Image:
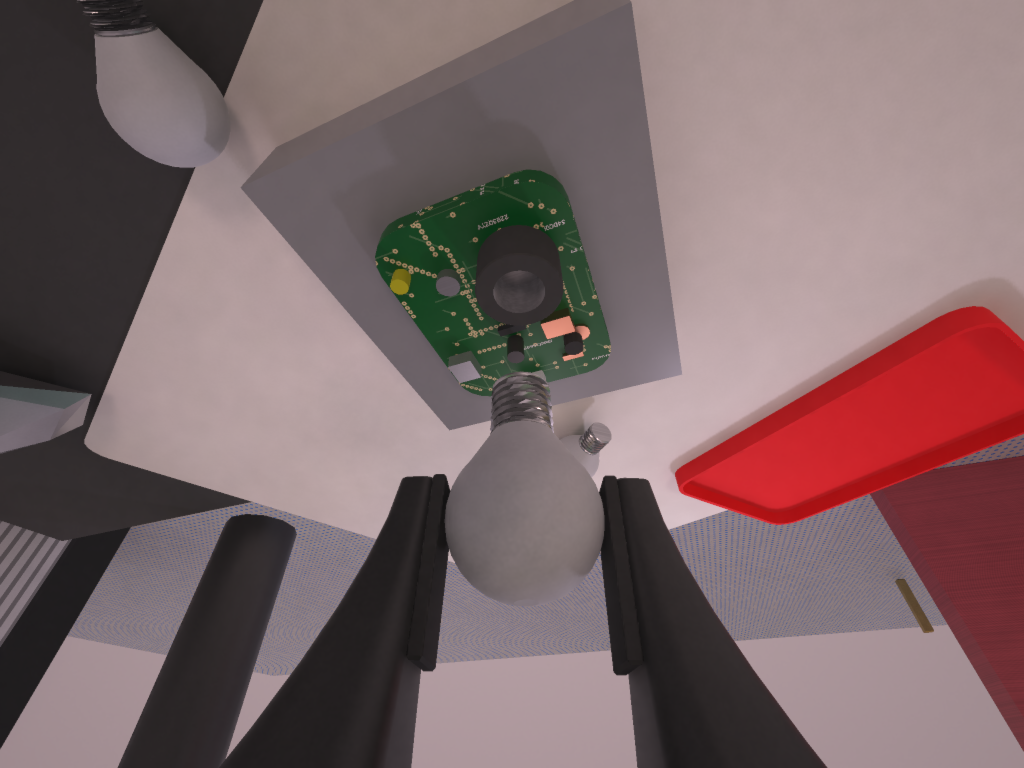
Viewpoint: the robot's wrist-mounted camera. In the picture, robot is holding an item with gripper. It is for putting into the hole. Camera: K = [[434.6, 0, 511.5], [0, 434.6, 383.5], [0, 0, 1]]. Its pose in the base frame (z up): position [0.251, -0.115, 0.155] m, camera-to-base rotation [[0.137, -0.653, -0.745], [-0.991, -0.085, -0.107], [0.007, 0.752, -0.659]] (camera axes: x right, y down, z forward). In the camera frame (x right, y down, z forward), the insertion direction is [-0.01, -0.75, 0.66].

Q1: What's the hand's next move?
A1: It's lined up and straight, so push it straight in.
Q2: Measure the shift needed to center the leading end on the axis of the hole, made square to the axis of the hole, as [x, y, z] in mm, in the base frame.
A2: [0.1, -0.3, 0.0]
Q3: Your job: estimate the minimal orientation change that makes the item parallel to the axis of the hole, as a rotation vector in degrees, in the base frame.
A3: [0, 0, 0]
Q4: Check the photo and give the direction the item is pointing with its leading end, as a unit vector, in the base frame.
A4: [0.01, 0.00, -1.00]
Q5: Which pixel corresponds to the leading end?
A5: [520, 389]
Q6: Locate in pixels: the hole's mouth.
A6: [519, 292]
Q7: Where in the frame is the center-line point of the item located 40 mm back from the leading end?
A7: [525, 564]
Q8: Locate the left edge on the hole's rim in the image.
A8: [493, 293]
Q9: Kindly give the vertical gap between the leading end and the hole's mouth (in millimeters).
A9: 37.0 mm
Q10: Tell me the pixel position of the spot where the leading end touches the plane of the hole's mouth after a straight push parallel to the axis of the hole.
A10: [518, 293]
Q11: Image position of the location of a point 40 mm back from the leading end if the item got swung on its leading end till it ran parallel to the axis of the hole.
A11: [525, 564]
